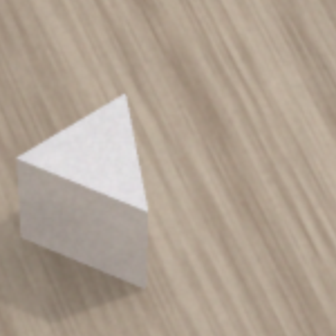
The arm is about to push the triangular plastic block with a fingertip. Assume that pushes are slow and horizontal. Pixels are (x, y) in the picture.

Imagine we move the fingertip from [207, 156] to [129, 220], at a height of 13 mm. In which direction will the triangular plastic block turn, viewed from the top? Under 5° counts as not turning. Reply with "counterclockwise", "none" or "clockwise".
clockwise
